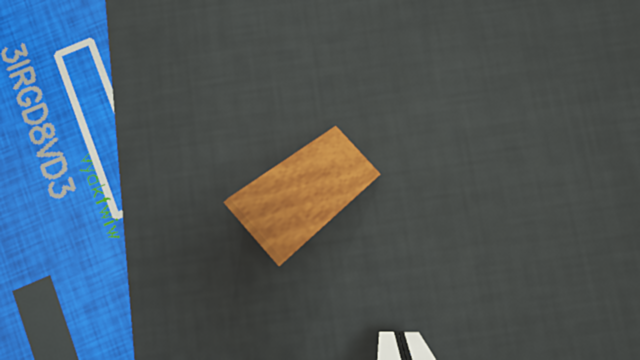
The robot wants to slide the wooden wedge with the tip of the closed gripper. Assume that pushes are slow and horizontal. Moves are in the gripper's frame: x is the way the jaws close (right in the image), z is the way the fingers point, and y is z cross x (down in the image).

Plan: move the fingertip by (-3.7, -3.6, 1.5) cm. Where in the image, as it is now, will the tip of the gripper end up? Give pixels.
(285, 231)

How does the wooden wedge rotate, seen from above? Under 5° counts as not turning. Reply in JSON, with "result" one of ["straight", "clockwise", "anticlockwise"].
{"result": "clockwise"}

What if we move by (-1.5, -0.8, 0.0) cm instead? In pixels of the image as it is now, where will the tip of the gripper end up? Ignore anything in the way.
(352, 330)
